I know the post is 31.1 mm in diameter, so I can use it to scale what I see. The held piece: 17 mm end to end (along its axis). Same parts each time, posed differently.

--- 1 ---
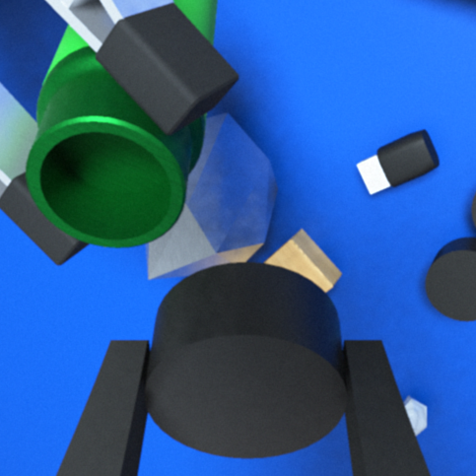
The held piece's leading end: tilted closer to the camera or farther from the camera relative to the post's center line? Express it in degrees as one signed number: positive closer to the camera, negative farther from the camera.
-0.4

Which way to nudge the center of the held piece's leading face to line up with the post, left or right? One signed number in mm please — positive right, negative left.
-30.0
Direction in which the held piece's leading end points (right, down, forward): [0.01, -0.73, 0.69]

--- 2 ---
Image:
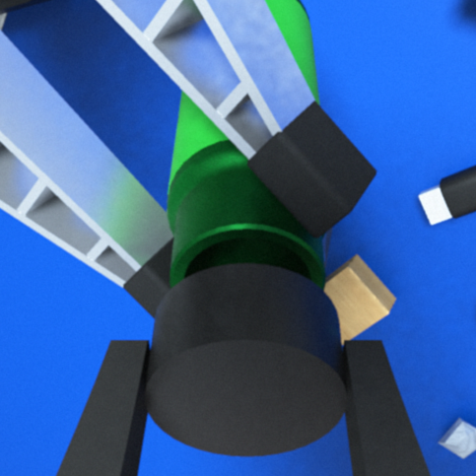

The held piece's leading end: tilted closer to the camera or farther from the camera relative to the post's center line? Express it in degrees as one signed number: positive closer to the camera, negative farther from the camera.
0.0

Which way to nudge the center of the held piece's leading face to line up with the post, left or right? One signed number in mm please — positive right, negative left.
0.0
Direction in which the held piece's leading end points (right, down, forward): [0.00, -0.75, 0.66]

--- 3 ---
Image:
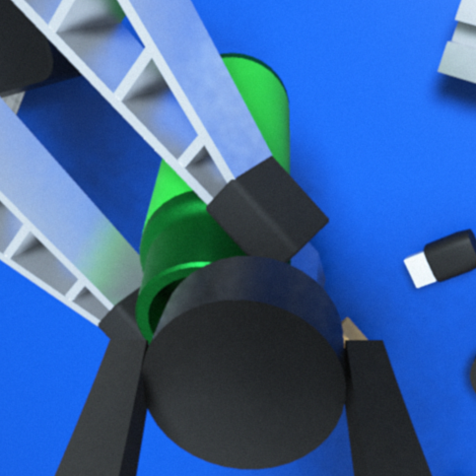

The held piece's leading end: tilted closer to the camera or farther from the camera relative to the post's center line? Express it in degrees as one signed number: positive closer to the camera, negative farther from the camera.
-12.3

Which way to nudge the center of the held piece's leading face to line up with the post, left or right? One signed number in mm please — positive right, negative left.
-9.2
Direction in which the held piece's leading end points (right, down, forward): [0.09, -0.49, 0.87]

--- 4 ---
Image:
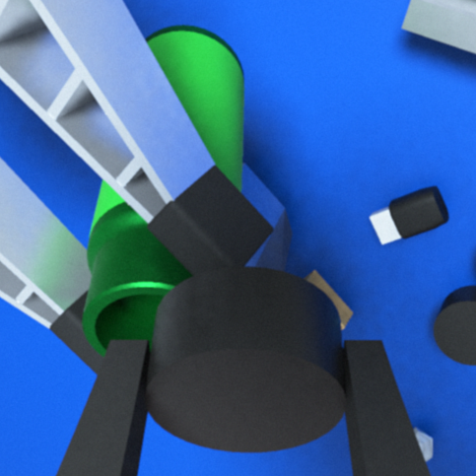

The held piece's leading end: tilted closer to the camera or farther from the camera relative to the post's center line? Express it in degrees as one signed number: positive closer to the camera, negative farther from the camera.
3.2

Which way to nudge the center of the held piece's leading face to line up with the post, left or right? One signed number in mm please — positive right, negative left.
-18.7
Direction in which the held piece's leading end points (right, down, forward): [0.02, -0.80, 0.61]

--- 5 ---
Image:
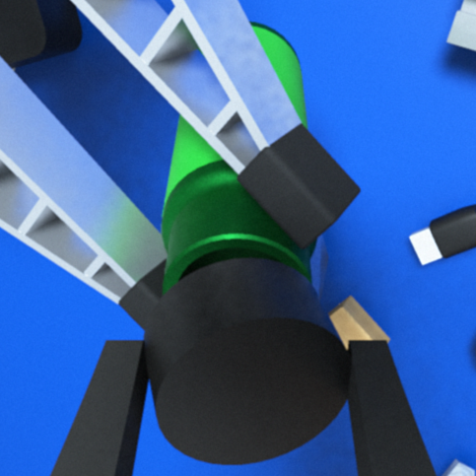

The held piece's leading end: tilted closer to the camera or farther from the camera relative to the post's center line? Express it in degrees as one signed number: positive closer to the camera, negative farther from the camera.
-4.5

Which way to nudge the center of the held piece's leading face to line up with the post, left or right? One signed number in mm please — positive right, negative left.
0.3
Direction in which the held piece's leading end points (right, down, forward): [-0.24, -0.62, 0.74]

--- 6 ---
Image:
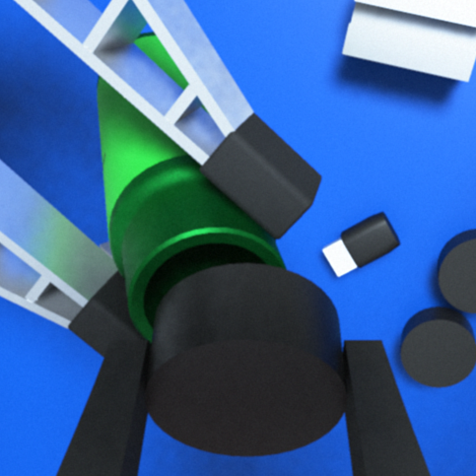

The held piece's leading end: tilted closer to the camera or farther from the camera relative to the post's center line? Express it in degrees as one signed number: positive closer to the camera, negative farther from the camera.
6.5

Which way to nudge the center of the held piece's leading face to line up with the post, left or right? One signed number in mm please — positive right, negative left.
-5.1
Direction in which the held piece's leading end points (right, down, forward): [0.00, -0.75, 0.66]
